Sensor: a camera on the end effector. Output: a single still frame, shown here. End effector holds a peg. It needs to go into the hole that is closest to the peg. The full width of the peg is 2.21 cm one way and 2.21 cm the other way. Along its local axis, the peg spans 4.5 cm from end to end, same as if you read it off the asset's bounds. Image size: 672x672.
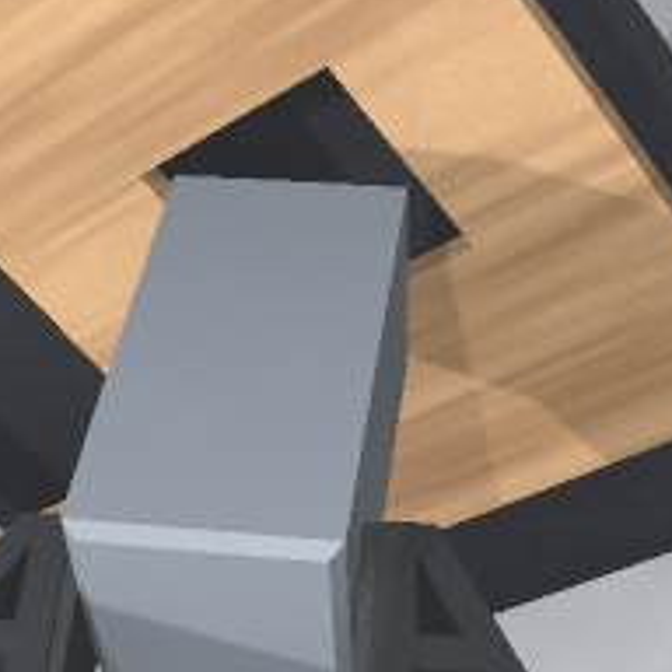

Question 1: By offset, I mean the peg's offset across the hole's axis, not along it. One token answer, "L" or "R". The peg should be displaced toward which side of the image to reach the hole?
L

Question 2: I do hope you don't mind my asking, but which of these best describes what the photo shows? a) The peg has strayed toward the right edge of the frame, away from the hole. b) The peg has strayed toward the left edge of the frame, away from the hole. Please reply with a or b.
a

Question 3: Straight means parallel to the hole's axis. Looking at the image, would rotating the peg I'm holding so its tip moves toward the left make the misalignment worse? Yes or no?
Yes

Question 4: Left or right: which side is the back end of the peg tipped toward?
Right

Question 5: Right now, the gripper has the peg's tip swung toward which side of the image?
Left

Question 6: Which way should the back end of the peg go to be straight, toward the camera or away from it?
Toward the camera, by 2°.
